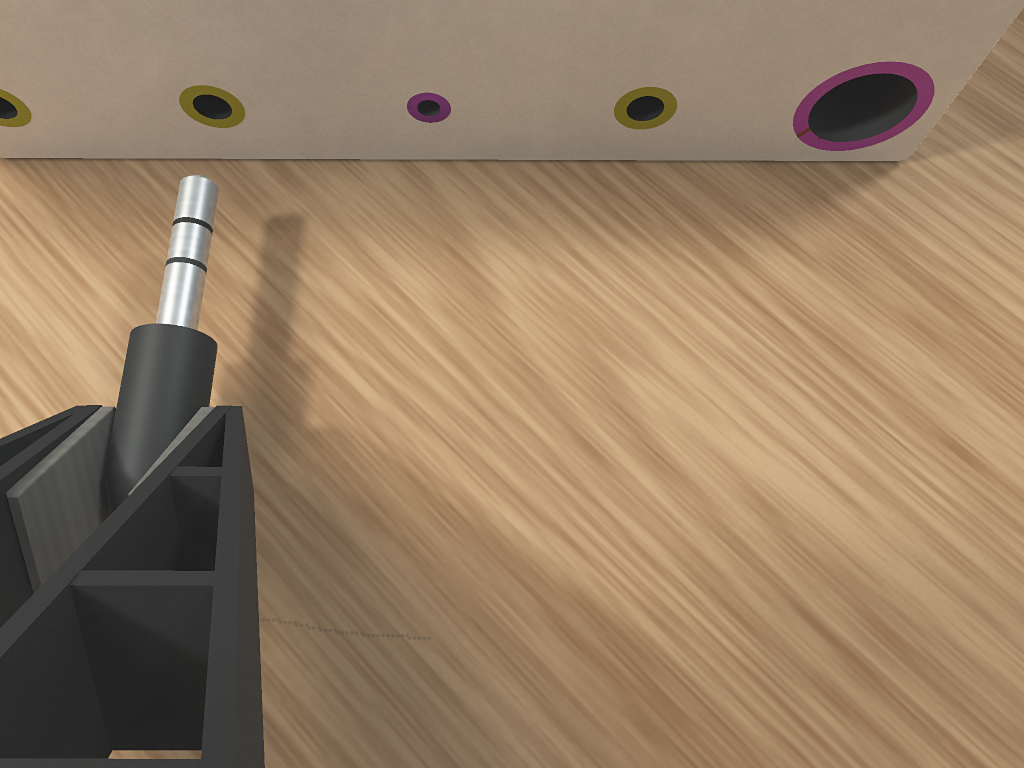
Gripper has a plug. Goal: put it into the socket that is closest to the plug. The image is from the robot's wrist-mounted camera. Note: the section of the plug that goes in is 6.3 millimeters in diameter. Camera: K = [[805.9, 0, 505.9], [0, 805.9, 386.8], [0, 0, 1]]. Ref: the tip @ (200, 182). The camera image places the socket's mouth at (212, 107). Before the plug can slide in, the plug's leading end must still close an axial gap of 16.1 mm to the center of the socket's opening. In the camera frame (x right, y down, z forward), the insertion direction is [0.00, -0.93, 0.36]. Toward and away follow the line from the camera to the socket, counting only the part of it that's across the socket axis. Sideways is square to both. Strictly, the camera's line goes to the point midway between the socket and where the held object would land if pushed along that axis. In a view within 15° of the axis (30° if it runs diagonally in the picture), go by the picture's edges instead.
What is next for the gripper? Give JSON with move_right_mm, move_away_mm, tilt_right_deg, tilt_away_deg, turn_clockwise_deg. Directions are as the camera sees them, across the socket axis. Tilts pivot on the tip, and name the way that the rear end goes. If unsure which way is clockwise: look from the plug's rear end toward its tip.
{"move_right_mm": 0.0, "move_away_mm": 0.0, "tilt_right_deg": 0, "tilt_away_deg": 0, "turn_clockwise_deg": 0}
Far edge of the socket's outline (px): (210, 118)
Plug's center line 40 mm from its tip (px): (165, 399)
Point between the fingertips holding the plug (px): (167, 450)
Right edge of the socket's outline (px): (232, 112)
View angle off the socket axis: 52.5°
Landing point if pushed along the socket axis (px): (212, 107)
